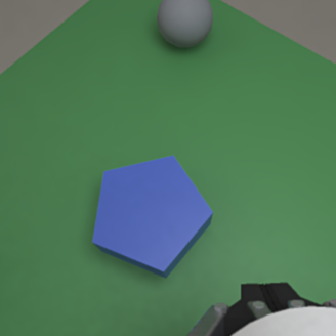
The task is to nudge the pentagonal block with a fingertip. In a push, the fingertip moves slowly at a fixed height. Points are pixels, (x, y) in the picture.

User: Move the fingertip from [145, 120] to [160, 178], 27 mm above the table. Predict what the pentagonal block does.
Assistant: It slides, and turns clockwise by about 15° (seen from above).
